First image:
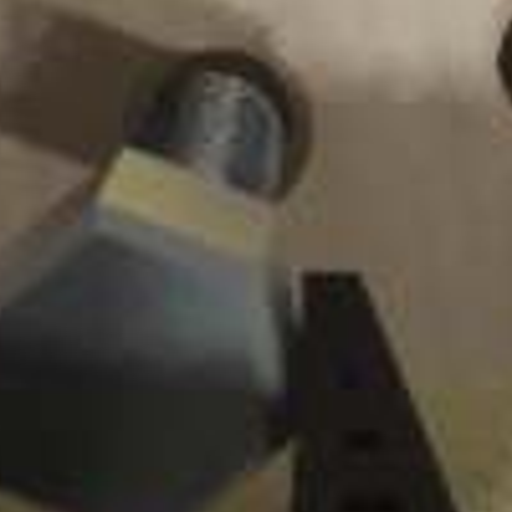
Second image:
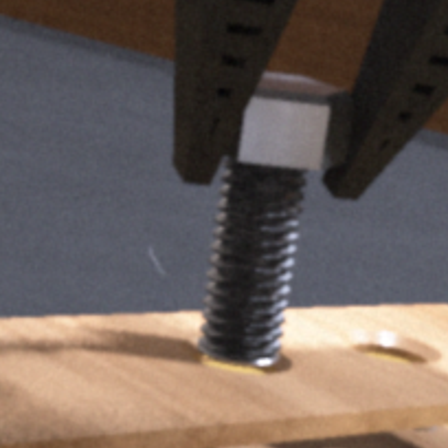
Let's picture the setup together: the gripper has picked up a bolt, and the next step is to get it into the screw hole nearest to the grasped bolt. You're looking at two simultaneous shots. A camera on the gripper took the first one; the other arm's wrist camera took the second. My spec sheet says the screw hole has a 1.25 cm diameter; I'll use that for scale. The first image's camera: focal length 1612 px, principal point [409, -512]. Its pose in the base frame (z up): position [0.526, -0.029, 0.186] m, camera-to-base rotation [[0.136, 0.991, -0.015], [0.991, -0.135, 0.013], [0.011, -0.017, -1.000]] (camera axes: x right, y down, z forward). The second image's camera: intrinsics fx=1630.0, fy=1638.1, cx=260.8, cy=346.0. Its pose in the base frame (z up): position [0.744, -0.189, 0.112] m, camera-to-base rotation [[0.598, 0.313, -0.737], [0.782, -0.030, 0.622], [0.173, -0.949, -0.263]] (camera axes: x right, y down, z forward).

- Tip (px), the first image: [213, 141]
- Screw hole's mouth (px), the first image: [217, 128]
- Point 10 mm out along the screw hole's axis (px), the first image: [203, 178]
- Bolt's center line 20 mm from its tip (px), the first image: [173, 250]
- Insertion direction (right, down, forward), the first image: [-0.01, 0.02, 1.00]
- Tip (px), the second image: [238, 354]
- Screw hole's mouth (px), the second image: [236, 354]
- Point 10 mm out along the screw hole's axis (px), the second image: [248, 285]
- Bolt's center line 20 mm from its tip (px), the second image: [258, 214]
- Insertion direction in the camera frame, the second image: [-0.17, 0.95, 0.26]
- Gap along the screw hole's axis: 0.3 mm
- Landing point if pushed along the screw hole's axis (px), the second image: [237, 357]
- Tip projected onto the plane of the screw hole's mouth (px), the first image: [214, 140]

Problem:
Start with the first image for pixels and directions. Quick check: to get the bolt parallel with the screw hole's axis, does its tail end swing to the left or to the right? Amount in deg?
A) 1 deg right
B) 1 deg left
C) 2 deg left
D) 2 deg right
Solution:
D

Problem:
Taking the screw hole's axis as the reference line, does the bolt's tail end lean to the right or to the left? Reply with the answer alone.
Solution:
Left

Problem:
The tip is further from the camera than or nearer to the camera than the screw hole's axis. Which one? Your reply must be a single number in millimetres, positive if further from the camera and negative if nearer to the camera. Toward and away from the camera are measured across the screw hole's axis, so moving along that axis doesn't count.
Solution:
1.0

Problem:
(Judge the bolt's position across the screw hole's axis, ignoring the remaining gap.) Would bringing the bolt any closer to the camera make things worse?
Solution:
No

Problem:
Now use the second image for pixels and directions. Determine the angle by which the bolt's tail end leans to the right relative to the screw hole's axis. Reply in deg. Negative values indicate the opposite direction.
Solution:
-2
